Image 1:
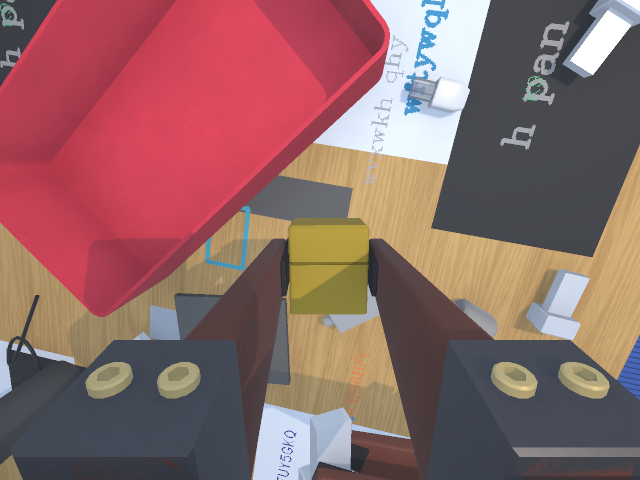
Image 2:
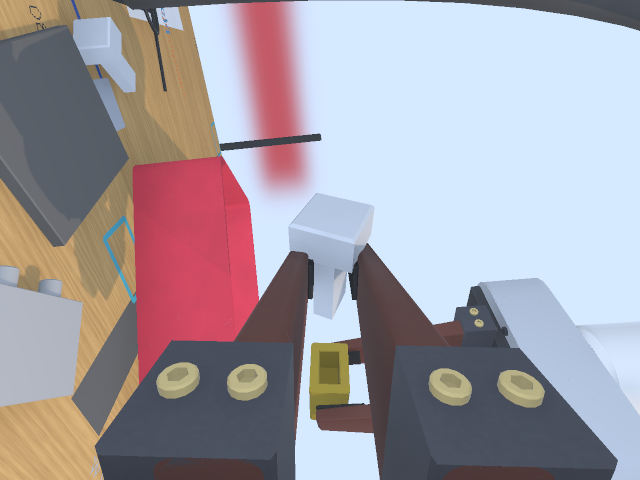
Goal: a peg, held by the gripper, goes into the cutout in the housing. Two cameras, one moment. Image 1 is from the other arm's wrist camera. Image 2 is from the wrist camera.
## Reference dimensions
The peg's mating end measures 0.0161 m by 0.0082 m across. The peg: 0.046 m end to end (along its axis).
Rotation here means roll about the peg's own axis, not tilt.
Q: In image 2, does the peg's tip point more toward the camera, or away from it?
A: Away

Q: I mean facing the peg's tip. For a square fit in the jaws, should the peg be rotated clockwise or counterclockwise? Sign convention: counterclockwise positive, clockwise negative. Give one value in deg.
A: -22
